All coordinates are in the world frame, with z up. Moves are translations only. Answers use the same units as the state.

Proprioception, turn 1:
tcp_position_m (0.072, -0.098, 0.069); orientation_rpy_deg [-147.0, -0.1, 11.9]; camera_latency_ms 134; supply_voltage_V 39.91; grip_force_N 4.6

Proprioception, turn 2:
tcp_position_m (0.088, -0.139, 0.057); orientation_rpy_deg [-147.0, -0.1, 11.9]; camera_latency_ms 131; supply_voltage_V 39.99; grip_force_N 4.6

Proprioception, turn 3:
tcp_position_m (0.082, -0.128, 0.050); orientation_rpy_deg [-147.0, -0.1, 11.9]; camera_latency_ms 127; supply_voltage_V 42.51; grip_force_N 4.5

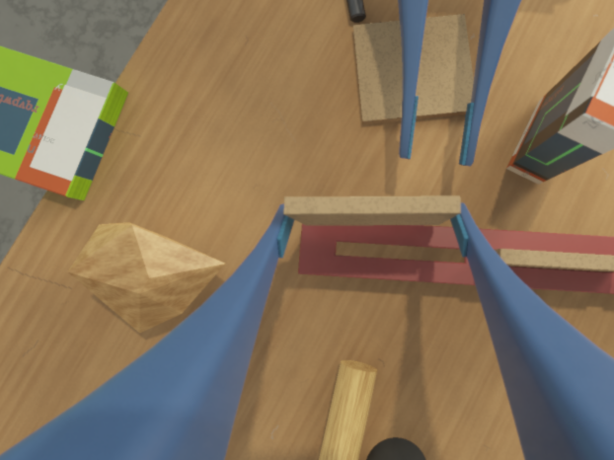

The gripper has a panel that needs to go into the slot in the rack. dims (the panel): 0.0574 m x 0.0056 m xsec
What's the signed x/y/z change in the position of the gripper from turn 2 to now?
(-0.006, 0.011, -0.007)
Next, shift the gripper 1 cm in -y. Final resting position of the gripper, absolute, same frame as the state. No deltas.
(0.082, -0.138, 0.050)
